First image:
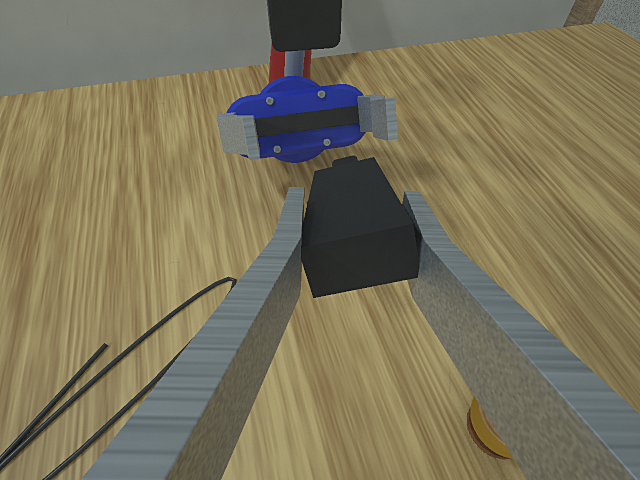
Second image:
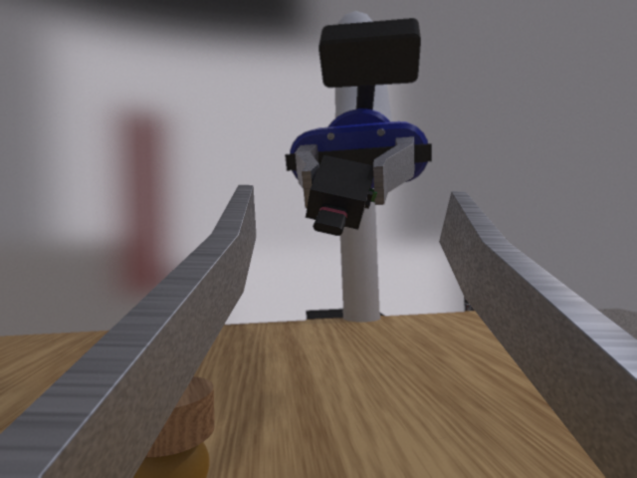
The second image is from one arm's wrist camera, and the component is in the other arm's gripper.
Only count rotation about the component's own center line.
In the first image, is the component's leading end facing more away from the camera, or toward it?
Away
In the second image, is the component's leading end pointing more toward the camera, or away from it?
Toward
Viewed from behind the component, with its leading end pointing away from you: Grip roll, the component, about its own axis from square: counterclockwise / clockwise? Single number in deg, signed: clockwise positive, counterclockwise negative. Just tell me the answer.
-15.9
